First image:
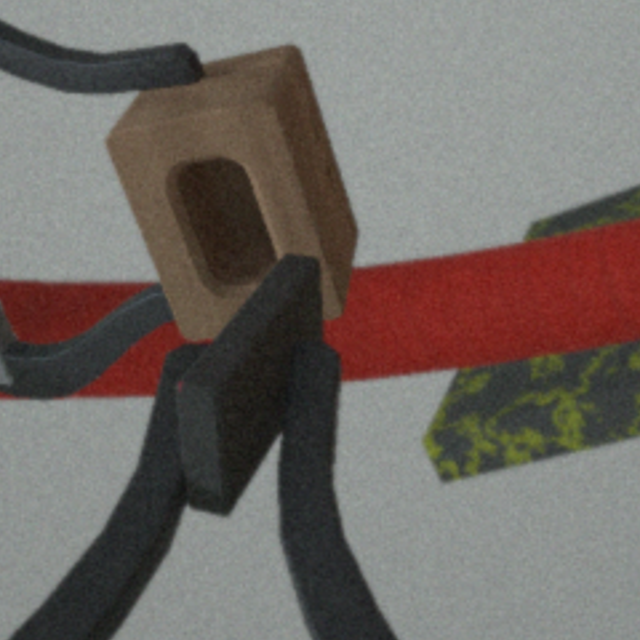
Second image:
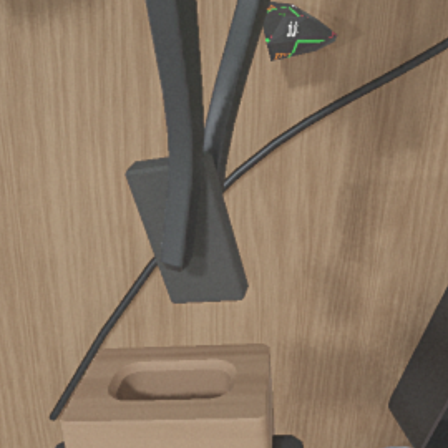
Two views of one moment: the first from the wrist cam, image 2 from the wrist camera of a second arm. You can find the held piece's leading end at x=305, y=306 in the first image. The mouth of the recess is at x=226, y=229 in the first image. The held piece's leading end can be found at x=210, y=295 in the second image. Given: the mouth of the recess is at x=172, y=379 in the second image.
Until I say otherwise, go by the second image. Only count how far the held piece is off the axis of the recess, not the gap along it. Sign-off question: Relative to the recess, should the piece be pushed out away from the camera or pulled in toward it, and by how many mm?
In toward the camera, 11.1 mm
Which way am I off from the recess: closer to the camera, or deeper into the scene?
Deeper into the scene.
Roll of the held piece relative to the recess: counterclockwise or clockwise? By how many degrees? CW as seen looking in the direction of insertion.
12° clockwise
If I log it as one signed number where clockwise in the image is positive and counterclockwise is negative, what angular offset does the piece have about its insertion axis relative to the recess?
12°
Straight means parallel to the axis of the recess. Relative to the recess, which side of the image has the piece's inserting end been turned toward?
Right
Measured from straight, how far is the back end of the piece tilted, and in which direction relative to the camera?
9°, toward the camera
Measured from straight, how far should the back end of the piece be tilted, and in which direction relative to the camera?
9°, away from the camera
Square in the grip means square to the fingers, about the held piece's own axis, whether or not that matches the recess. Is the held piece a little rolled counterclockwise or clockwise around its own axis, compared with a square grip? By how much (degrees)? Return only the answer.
1° clockwise
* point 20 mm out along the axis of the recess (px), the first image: x=191, y=311
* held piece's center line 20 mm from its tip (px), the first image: x=246, y=390
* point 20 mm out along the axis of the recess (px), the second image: x=161, y=289
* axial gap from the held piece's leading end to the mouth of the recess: 12.4 mm
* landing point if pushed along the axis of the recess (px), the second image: x=215, y=346
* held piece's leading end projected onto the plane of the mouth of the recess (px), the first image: x=318, y=256
